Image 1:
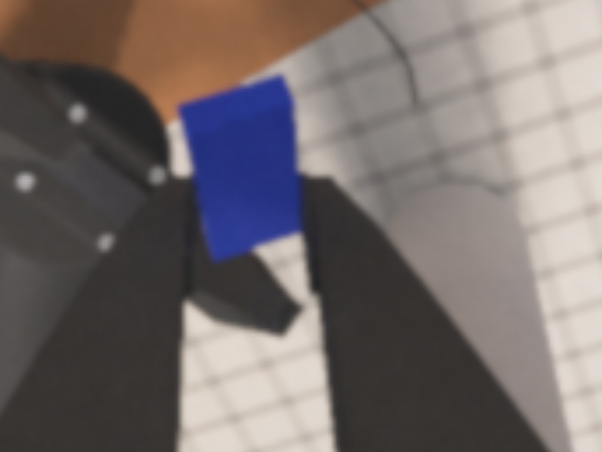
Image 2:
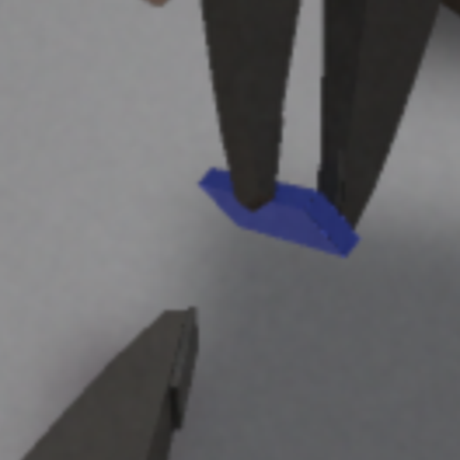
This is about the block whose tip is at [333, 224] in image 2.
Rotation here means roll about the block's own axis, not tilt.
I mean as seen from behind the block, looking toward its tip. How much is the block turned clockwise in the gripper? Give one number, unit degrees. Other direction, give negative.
-17
